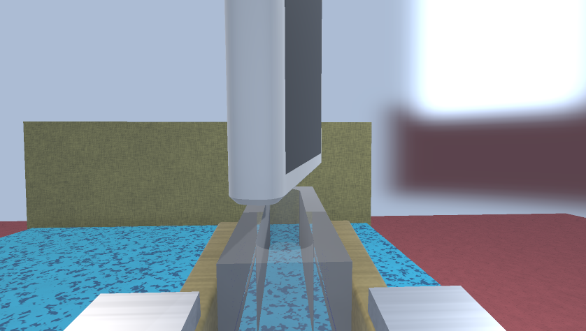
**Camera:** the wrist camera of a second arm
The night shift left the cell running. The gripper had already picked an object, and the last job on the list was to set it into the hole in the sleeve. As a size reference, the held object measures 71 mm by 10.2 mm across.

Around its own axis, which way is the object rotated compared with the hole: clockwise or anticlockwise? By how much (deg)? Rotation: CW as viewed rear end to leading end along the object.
clockwise, 13°
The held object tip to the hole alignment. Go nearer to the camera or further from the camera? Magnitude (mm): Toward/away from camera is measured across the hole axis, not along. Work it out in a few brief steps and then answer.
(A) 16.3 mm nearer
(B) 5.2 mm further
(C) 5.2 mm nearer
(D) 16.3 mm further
Leading end at (291, 177), hole at (284, 208)
Gap along the axis ≈ 13.0 mm
Pushed straight in, it lands at (291, 222)
Its miss has a component of 13.7 px nearer to the camera
Scale that way ≈ 0.84 px/mm
Offset = 13.7 / 0.84 = 16.3 mm
So: D
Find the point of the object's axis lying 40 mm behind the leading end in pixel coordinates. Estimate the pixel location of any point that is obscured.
(291, 30)
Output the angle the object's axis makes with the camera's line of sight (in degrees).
82°
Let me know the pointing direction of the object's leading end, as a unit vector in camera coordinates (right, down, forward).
[0.00, 1.00, 0.10]
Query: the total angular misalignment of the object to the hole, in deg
0°
